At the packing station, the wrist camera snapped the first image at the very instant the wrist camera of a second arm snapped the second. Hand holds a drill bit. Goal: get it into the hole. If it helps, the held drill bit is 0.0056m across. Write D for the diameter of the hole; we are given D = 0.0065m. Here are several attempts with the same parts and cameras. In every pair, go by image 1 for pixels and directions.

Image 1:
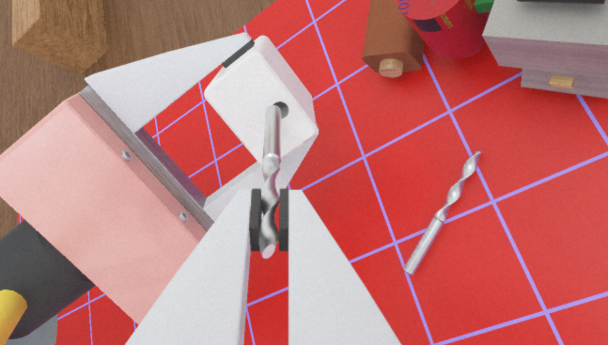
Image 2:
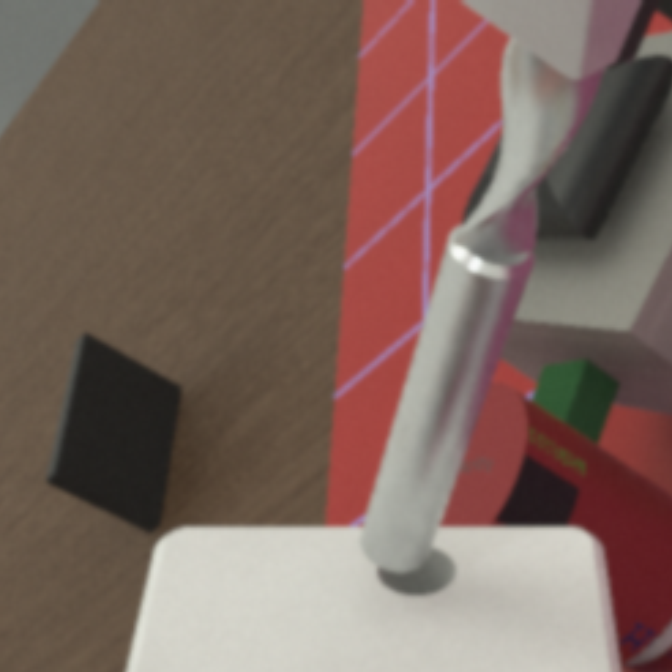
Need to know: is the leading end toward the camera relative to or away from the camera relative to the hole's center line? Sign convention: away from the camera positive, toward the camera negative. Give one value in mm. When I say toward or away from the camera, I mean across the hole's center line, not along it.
-0.3
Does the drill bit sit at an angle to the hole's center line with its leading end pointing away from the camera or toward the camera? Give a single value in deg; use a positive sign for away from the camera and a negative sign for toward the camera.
-16
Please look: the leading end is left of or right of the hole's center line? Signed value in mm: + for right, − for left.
-2.3
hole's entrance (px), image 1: (279, 110)

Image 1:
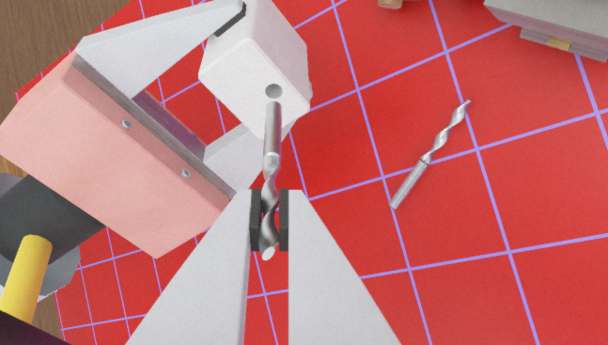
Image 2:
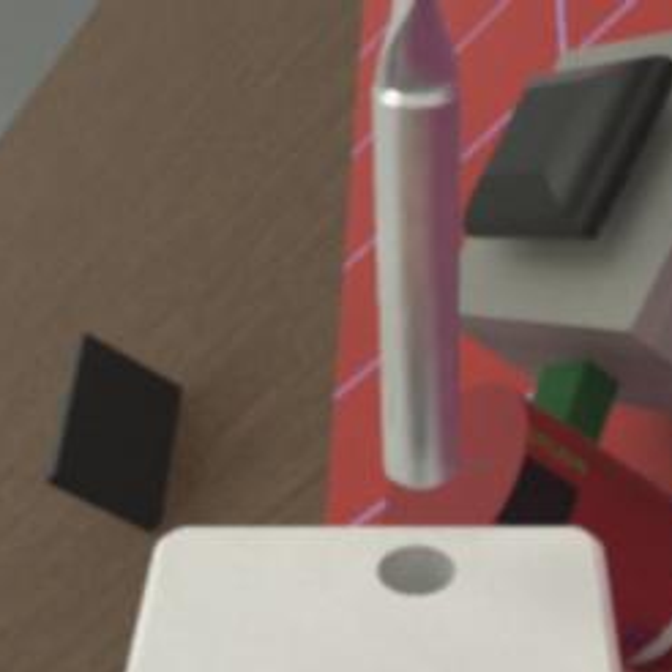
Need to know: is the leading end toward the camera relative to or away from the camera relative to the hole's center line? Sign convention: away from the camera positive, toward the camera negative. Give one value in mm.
0.3
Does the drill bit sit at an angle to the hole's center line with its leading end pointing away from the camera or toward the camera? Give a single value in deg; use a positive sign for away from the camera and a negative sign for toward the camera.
0
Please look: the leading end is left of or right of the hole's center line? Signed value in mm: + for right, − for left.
0.3
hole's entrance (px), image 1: (273, 91)

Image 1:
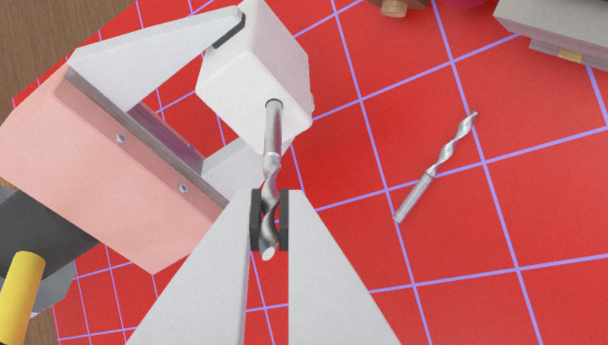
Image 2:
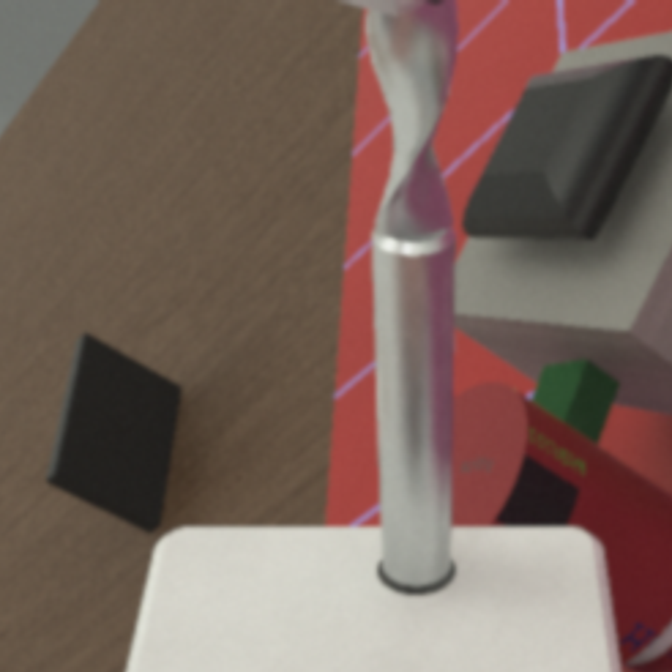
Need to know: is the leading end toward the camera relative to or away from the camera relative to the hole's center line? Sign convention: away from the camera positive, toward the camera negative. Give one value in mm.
0.0
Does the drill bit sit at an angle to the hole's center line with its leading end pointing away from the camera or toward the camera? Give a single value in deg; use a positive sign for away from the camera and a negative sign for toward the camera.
0
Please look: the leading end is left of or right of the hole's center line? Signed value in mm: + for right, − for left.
0.0
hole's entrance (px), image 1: (274, 106)
